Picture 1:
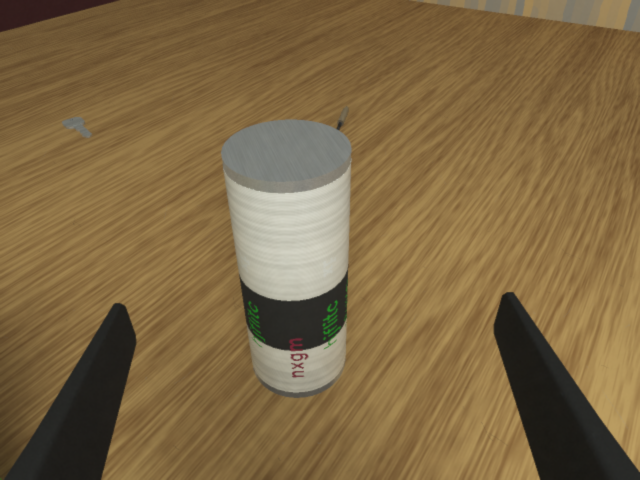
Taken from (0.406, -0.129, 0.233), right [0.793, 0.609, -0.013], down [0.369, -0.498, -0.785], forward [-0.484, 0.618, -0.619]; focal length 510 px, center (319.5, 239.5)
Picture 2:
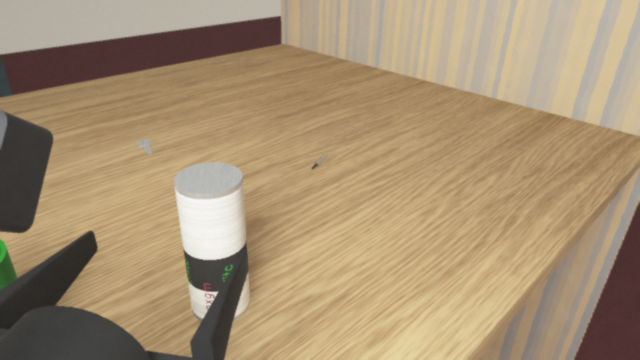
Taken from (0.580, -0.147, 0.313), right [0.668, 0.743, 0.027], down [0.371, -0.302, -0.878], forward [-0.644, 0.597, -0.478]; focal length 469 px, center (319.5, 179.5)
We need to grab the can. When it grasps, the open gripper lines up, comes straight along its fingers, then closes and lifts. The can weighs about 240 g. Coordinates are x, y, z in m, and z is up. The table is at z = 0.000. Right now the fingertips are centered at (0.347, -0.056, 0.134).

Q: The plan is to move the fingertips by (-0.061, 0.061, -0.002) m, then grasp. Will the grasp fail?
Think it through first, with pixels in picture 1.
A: Open fingertips: (168, 165) and (411, 159)
Their height above the table: 0.132 m
Way in: clear.
The fingers overlap it by 0.018 m from their tips.
Width at the pads: 0.049 m
Once gripped, the pads press on it about 20° from head-on.
Weight: about 240 g
Center of mass: (293, 270)
The pads can hold that.
Answer: No.
